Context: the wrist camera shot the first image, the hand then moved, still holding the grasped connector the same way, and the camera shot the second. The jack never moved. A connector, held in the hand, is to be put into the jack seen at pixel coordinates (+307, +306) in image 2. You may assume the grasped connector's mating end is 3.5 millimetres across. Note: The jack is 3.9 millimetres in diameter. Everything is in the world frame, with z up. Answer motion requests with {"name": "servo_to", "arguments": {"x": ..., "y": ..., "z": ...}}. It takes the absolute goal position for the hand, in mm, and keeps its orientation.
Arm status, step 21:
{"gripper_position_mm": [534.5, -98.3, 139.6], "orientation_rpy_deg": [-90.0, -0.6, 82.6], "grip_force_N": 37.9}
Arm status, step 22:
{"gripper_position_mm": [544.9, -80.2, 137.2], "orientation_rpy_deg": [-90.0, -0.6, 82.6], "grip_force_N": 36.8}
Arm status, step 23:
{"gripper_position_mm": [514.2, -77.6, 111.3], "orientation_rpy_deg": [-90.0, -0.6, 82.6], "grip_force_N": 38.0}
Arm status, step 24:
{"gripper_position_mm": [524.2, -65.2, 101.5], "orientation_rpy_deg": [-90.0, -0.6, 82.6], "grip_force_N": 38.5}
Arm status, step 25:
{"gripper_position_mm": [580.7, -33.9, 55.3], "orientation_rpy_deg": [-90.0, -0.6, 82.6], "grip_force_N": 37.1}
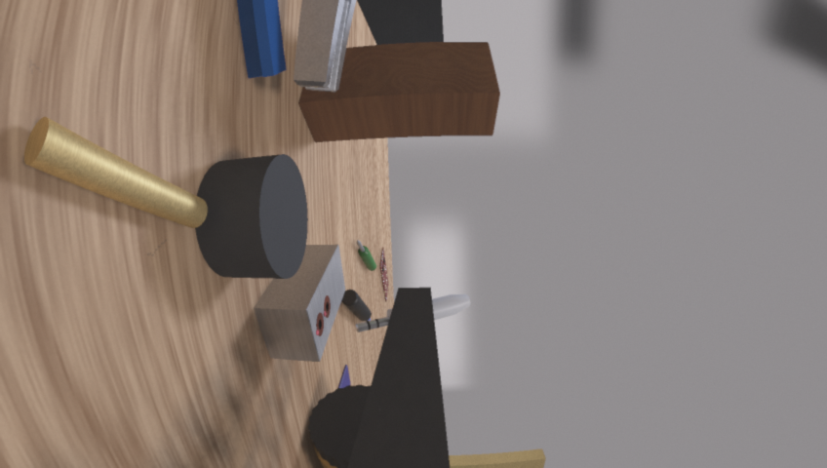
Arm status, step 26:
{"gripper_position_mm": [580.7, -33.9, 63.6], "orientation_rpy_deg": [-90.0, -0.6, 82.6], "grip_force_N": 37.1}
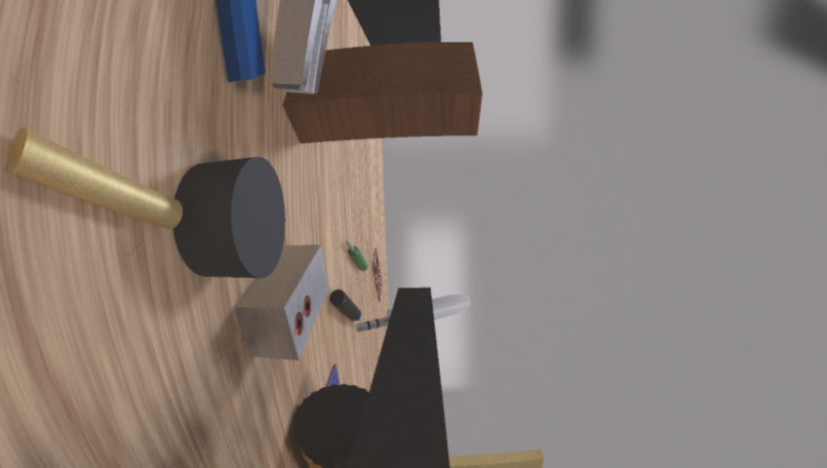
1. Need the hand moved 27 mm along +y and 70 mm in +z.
{"name": "servo_to", "arguments": {"x": 580.7, "y": -6.9, "z": 133.6}}
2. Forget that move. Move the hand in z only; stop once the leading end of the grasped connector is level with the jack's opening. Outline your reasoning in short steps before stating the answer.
Now at [580.7, -33.9, 63.6]
Move by [0.0, 0.0, -21.6]
x: 580.7 + 0.0 = 580.7
y: -33.9 + 0.0 = -33.9
z: 63.6 - 21.6 = 42.0
Answer: {"name": "servo_to", "arguments": {"x": 580.7, "y": -33.9, "z": 42.0}}
